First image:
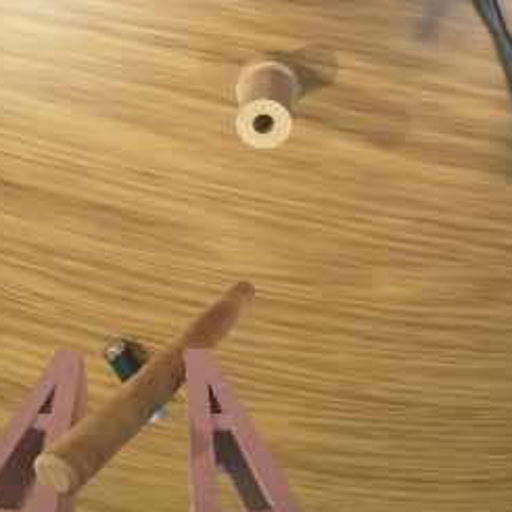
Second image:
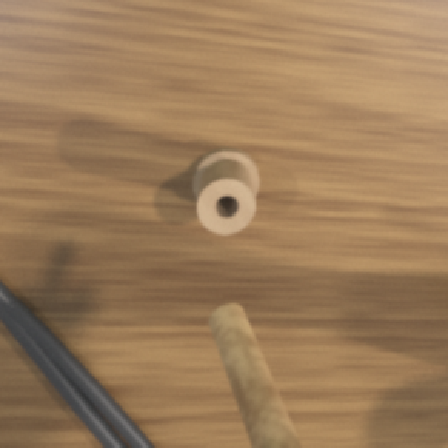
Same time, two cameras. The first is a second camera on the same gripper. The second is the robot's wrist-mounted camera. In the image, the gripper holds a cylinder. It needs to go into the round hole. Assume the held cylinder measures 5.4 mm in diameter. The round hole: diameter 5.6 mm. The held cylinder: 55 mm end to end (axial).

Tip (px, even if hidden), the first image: x=242, y=292
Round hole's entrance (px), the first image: x=263, y=124
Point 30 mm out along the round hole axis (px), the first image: x=255, y=190
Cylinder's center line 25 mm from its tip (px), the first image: x=181, y=356
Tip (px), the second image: x=225, y=314
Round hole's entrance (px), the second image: x=226, y=206
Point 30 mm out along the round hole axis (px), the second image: x=226, y=254
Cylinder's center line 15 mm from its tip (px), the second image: x=256, y=394
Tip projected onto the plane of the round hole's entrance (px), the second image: x=225, y=197
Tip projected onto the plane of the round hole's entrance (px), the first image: x=264, y=132
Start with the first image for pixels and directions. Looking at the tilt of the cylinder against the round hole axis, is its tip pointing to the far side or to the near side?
Far side
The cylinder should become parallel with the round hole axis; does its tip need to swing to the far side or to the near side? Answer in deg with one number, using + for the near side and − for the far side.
18
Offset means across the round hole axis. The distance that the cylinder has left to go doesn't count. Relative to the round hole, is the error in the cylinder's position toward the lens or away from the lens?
Away from the lens
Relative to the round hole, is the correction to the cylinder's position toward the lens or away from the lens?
Toward the lens
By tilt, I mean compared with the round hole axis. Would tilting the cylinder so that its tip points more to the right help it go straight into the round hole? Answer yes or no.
no
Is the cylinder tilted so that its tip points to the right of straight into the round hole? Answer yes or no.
yes
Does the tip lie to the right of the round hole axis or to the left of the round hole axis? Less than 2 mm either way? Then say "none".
none
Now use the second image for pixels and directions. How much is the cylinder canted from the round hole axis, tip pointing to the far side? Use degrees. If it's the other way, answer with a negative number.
-18
